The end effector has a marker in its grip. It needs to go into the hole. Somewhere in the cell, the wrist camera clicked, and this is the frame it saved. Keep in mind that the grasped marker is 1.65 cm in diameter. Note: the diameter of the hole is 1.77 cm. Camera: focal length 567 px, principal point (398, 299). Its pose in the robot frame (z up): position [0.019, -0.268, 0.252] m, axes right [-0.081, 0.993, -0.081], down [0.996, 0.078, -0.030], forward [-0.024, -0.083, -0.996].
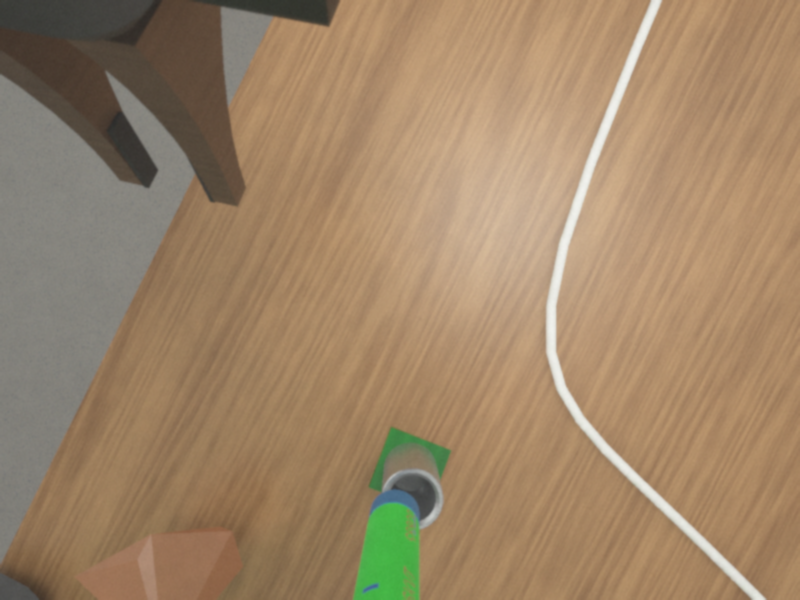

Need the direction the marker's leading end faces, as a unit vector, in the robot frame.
[-0.11, -0.05, -0.99]
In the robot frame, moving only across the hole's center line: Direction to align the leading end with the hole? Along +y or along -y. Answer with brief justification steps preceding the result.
Move right ≈ 6.3 mm, along [-0.11, 0.99, -0.08]
Move to the far side ≈ 3.1 mm, along [0.99, 0.11, -0.03]
y: 6.3 × 0.99 + 3.1 × 0.11 = 6.6 mm
Answer: +y
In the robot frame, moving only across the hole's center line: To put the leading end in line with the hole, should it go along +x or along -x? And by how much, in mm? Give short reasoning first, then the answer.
Move right ≈ 6.3 mm, along [-0.11, 0.99, -0.08]
Move to the far side ≈ 3.1 mm, along [0.99, 0.11, -0.03]
x: 6.3 × -0.11 + 3.1 × 0.99 = 2.4 mm
Answer: 2.4 mm +x
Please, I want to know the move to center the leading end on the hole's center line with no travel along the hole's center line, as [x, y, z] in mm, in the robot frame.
[2.4, 6.6, -0.6]
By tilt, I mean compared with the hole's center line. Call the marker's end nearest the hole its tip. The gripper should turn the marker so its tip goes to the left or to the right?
So the tip goes to the left.
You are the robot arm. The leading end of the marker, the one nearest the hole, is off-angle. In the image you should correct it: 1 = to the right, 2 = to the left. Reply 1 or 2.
2
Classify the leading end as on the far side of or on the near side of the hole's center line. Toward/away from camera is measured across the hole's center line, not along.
near side
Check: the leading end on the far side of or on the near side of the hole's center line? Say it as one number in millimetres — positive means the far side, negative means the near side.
-3.1
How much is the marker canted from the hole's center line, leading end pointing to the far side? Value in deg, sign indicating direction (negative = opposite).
-4
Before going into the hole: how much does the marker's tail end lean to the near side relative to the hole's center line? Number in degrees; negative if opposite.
-4
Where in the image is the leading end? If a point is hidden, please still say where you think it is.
(394, 512)
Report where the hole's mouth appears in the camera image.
(412, 499)
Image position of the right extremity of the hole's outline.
(436, 499)
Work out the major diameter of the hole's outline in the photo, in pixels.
48
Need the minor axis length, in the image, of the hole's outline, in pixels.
47
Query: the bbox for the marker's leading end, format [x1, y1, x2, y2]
[373, 491, 416, 533]
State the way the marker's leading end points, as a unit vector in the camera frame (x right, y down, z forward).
[0.04, -0.08, 1.00]
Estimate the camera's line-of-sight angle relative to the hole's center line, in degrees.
19
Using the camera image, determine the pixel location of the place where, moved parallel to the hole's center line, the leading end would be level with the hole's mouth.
(395, 491)
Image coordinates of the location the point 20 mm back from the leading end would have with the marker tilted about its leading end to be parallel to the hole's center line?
(394, 537)
